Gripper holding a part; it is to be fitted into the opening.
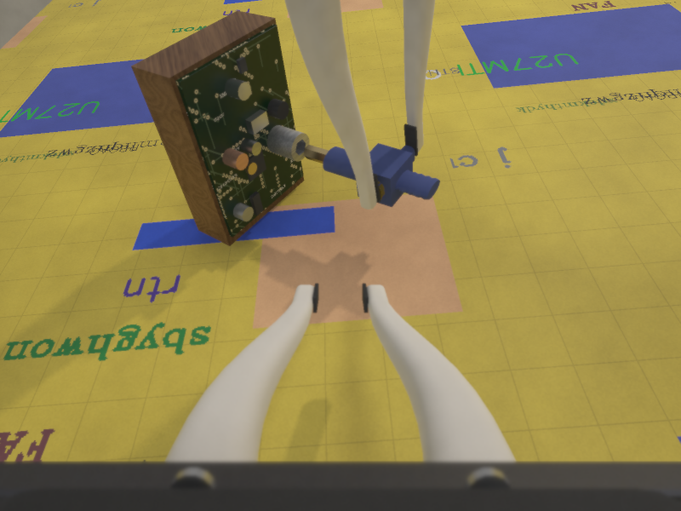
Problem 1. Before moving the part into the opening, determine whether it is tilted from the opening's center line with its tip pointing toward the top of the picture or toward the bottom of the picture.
down
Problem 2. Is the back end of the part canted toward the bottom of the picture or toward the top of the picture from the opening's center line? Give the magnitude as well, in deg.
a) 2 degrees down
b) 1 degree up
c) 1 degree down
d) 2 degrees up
d
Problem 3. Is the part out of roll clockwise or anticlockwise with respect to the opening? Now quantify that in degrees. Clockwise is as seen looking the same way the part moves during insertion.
Unclear from this view: probably between 3 degrees clockwise and 25 degrees anticlockwise. I'd look again from closer, or from another side.
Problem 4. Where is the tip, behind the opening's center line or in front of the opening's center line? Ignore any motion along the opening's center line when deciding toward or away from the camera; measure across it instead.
behind
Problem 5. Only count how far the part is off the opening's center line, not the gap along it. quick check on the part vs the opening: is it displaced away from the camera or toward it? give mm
away from the camera, 4 mm
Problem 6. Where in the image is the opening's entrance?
[300, 147]
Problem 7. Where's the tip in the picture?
[307, 151]
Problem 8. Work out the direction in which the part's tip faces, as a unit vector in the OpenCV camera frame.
[-0.83, -0.34, 0.45]
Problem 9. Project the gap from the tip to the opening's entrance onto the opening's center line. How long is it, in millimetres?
1 mm
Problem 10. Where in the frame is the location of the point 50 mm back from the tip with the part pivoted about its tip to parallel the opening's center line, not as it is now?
[405, 185]
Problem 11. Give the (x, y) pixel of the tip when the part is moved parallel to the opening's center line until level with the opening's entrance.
[304, 150]
